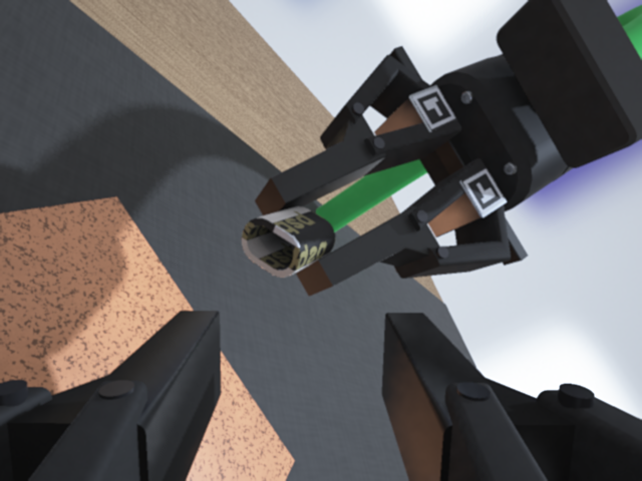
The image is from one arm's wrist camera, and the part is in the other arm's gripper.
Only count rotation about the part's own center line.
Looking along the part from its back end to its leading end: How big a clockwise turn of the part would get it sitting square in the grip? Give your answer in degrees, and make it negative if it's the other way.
-32
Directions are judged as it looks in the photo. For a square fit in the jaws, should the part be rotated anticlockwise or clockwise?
clockwise
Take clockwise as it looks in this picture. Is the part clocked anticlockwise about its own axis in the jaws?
yes
